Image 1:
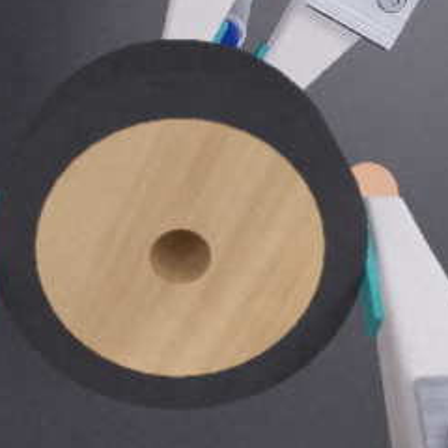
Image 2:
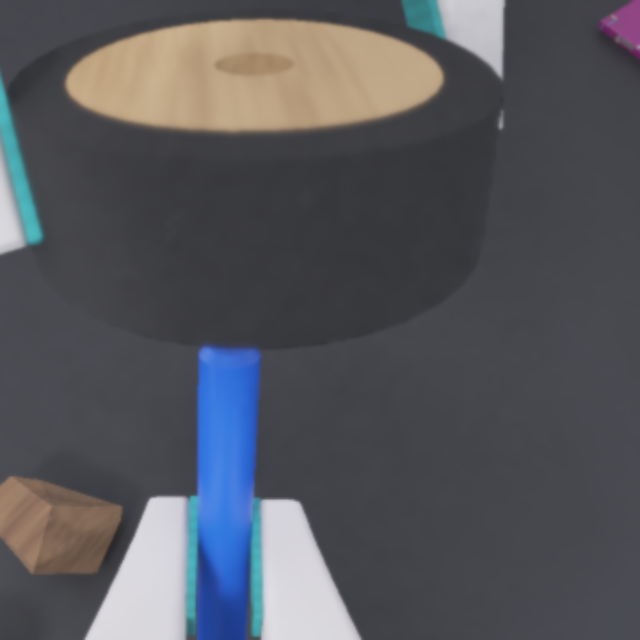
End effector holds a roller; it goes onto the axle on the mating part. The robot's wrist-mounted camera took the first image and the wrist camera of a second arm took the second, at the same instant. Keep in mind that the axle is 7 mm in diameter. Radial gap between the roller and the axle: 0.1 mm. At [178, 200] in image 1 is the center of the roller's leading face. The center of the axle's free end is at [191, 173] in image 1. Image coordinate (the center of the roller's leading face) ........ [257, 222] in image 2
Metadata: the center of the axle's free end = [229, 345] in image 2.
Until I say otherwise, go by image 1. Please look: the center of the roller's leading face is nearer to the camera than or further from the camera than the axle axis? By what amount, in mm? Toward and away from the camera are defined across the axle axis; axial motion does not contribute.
Nearer, 4.8 mm
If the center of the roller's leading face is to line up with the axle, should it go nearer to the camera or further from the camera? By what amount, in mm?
Further, 4.8 mm
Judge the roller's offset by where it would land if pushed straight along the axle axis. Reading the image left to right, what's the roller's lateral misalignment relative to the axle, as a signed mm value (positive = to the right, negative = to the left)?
-1.0 mm
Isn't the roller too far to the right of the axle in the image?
No
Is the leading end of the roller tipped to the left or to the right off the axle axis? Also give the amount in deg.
Left, 6.4 deg
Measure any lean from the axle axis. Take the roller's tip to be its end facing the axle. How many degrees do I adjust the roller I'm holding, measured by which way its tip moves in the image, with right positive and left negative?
6.4°
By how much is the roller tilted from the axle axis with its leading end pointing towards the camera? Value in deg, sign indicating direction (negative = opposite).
-9.4
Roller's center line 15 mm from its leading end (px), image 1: [180, 250]
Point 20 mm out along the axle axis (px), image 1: [174, 246]
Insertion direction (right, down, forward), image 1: [0.09, -0.46, 0.88]
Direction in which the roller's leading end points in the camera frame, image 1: [-0.06, -0.34, 0.94]
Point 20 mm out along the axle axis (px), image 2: [235, 173]
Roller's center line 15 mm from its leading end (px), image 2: [254, 81]
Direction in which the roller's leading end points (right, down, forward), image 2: [0.03, 0.72, 0.69]
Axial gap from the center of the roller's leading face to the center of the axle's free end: 16.0 mm
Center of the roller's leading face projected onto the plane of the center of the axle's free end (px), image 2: [251, 363]
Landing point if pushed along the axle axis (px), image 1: [191, 145]
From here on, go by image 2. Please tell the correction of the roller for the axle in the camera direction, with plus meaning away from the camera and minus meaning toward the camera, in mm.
+4.3 mm
